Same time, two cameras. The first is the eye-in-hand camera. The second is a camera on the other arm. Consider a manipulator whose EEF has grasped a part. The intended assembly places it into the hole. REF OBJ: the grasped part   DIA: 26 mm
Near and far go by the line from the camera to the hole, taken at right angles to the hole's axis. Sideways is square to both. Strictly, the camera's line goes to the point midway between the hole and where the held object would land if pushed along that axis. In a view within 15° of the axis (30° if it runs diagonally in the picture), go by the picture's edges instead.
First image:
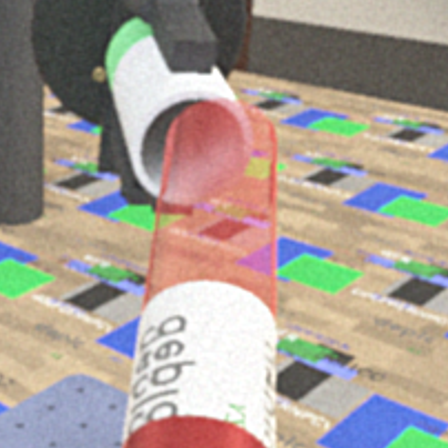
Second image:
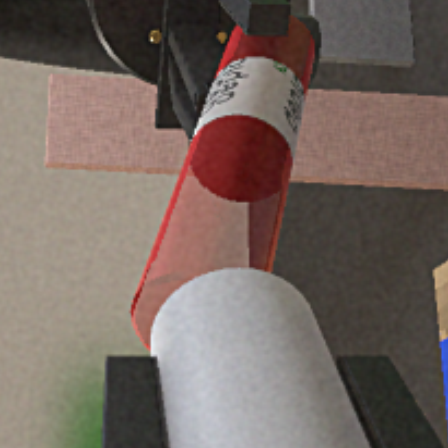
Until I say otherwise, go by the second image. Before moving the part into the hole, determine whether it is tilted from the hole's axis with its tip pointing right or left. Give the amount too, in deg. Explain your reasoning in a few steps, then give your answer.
Tip at [192, 326]
50 mm back along its center line: [231, 190]
If it were straight, that would be at [170, 217]
The difference has a component of 65.2 px right
At about 4.14 px/mm, that's 65.2 / 4.14 = 15.7 mm
Its back end leans asin(15.7 / 50) = 18° that way, so its tip points left
Answer: 18 degrees left
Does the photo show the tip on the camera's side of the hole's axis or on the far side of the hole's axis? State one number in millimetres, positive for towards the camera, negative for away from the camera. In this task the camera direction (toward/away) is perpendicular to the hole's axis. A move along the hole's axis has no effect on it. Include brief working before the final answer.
The second image: tip at [192, 326], hole at [233, 340]
The first image: tip at [221, 142], hole at [192, 148]
Let g be the gap along the axis, d the offset away from the second image's camera, and s the offset to the right in the second image
s ≈ -6.9 mm
In the second image it looks 4.4 mm out along the axis: 0.57 g - 0.82 d - 0.03 s = 4.4
In the first image it looks 1.5 mm out along the axis: 0.37 g + 0.65 d + 0.66 s = 1.5
Solving: g = 11.4 mm, d = 2.8 mm
Answer: -2.8
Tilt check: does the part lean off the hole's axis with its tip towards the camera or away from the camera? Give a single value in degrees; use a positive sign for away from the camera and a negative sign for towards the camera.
6
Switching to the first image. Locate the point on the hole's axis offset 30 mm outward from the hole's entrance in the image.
[212, 193]
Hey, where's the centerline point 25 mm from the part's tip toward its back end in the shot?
[216, 206]
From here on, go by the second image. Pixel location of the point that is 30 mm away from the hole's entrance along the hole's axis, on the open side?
[212, 262]
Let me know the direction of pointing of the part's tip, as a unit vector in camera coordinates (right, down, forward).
[-0.28, 0.56, -0.78]
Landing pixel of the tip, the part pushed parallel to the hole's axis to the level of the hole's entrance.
[199, 359]
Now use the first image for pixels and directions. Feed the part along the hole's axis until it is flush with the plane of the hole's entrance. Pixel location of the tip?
[213, 126]
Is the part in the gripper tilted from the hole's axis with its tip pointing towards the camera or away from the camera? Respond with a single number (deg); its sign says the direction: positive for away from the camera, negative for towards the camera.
-9
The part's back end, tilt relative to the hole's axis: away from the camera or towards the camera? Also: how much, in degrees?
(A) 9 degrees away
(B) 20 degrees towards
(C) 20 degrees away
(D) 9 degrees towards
A
